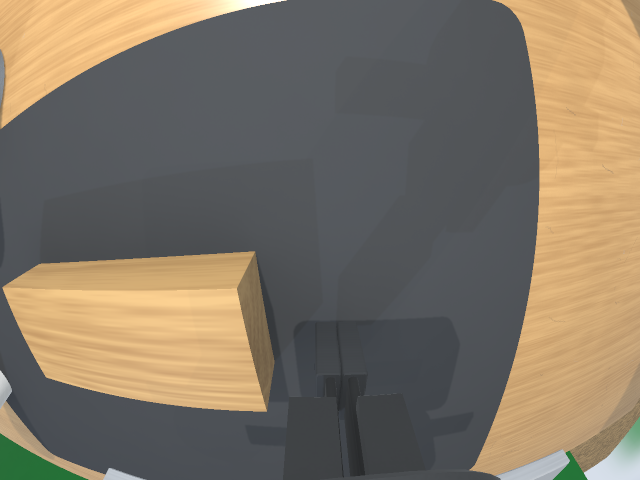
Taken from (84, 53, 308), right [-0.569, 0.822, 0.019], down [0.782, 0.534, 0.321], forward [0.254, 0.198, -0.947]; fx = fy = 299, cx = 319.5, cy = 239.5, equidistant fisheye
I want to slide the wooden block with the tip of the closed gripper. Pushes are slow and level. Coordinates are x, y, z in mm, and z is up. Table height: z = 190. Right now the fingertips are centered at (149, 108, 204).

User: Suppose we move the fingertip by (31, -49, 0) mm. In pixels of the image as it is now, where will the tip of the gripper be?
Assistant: (208, 338)

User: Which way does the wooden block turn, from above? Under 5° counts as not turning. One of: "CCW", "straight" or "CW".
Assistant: straight

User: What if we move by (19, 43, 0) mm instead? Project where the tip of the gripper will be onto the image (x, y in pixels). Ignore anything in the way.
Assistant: (379, 400)

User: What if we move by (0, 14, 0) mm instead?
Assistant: (359, 358)

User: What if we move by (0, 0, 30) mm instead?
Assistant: (339, 396)

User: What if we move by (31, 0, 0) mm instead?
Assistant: (297, 385)
